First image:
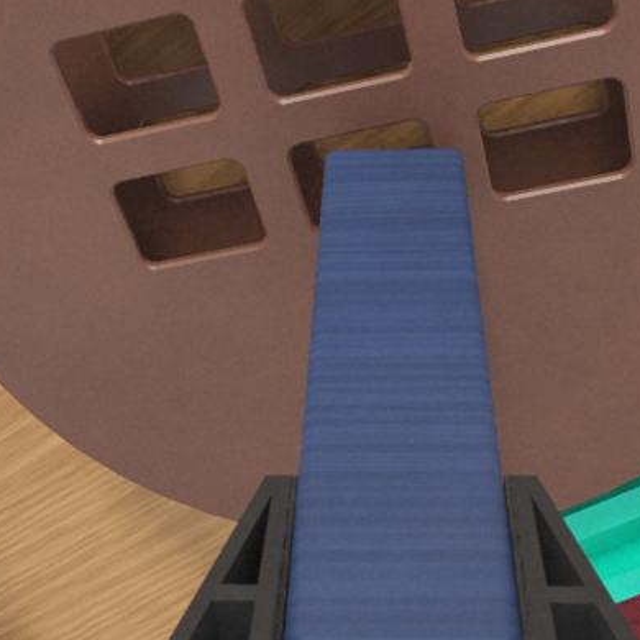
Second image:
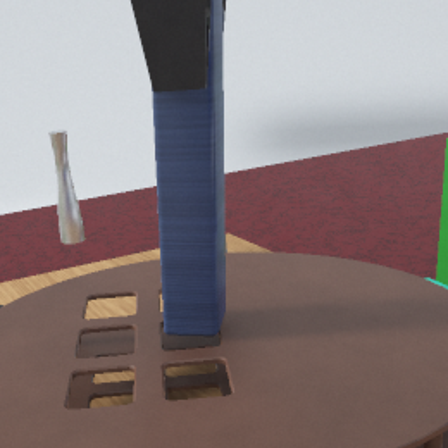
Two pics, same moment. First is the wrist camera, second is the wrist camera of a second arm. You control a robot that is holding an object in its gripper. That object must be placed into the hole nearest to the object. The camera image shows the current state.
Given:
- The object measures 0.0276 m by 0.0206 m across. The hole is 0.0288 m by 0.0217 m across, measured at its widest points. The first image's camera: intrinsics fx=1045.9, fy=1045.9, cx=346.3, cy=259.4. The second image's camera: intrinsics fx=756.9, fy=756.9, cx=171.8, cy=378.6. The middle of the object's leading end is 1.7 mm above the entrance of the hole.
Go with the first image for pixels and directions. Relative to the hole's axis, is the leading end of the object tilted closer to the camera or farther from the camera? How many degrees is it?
2° closer
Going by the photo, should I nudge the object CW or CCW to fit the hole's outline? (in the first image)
Nudge it 12° CCW.
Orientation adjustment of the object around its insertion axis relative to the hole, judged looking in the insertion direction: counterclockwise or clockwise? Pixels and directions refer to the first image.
counterclockwise
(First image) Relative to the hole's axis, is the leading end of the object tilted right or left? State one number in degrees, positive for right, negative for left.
0
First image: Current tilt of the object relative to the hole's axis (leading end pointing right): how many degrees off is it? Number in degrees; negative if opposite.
0
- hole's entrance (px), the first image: (367, 179)
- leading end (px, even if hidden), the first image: (394, 190)
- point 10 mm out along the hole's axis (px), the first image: (366, 204)
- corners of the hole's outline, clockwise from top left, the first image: (286, 148), (424, 118), (446, 210), (314, 236)
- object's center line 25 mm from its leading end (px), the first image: (395, 261)
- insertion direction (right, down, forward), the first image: [0.04, -0.55, 0.83]
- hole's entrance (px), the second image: (190, 332)
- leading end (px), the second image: (195, 323)
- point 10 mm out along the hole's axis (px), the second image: (188, 308)
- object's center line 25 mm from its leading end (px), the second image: (194, 260)
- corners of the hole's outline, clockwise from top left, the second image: (160, 321), (215, 316), (221, 345), (162, 350)
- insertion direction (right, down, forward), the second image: [0.08, 0.89, 0.44]
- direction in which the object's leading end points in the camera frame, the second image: [0.04, 0.90, 0.44]
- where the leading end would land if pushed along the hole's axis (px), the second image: (196, 327)
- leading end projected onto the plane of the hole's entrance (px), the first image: (394, 185)
